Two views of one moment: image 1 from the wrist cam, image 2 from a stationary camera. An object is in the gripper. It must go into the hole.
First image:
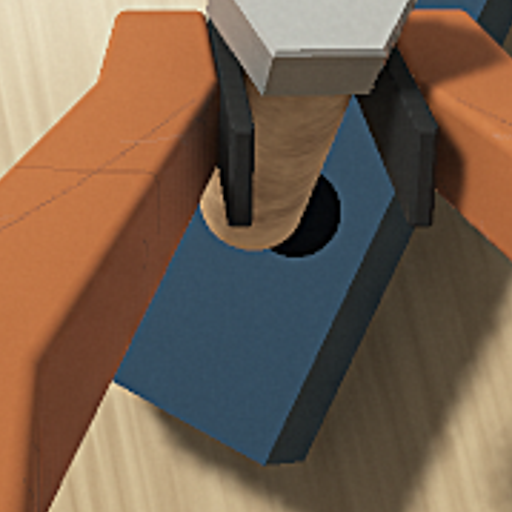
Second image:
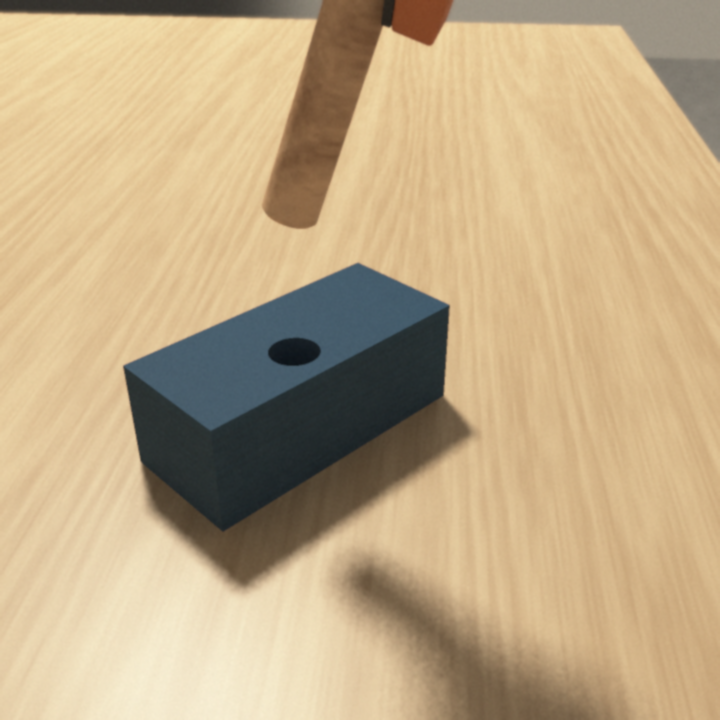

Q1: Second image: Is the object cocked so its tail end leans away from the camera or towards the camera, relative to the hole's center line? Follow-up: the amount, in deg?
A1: Away, 1°
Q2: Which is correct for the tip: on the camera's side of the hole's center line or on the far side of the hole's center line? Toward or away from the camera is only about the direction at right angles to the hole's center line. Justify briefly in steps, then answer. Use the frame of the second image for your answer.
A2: The second image: tip at [288, 217], hole at [294, 351]
The first image: tip at [251, 201], hole at [295, 211]
Let g be the gap along the axis, d the offset away from the second image's camera, and s the offset to the right in the second image
s ≈ 0.2 mm
In the second image it looks 31.8 mm out along the axis: 0.84 g + 0.54 d = 31.8
In the first image it looks 5.6 mm out along the axis: 0.22 g + 0.82 d - 0.54 s = 5.6
Solving: g = 40.3 mm, d = -3.9 mm
Final answer: Camera's side
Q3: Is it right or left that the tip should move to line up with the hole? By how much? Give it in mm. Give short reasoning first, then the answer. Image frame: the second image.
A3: Tip at [288, 217], hole at [294, 351]
Gap along the axis ≈ 40.1 mm
Pushed straight in, it lands at [295, 359]
Its miss has a component of 0.6 px right
Scale that way ≈ 3.79 px/mm
Offset = 0.6 / 3.79 = 0.2 mm
Final answer: Left, 0.2 mm
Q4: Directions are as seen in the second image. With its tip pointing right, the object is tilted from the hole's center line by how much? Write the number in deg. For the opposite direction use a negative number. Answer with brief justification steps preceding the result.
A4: Tip at [288, 217]
30 mm back along its center line: [327, 95]
If it were straight, that would be at [281, 89]
The difference has a component of 45.0 px right
At about 4.57 px/mm, that's 45.0 / 4.57 = 9.8 mm
Its tail end leans asin(9.8 / 30) = 19° that way, so its tip points left
Final answer: -19
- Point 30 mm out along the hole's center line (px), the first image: [254, 186]
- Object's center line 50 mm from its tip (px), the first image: [291, 70]
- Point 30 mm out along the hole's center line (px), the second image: [289, 249]
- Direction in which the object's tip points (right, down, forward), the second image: [-0.32, 0.82, 0.48]
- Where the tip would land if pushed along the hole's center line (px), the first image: [306, 233]
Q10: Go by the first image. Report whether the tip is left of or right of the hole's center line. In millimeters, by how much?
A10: Right, 1.6 mm
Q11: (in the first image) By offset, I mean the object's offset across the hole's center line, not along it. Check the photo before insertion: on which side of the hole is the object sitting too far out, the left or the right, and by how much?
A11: The right, 1.6 mm
